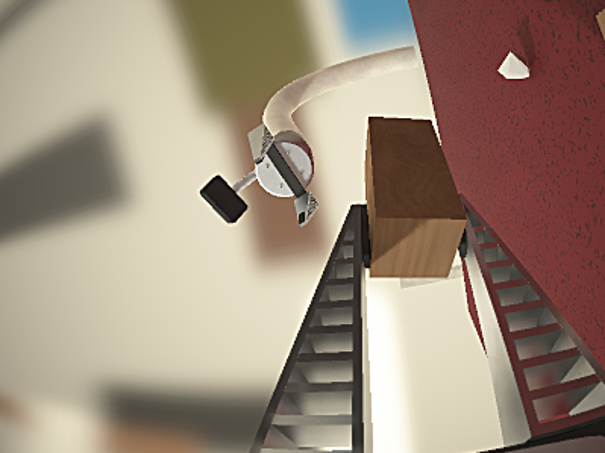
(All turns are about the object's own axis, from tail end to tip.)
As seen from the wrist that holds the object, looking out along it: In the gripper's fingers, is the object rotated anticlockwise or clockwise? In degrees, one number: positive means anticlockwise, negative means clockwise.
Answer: -10
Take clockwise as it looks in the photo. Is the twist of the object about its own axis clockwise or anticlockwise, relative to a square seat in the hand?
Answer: Clockwise
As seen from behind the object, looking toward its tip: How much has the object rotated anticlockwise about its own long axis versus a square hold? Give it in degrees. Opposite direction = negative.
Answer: -10
